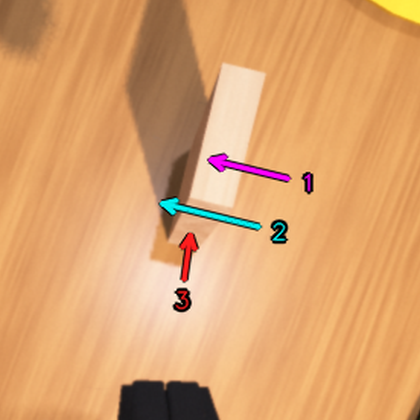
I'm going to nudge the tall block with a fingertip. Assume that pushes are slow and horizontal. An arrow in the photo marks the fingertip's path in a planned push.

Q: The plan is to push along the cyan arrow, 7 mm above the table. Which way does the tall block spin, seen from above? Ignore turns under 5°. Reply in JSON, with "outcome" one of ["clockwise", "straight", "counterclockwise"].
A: {"outcome": "clockwise"}
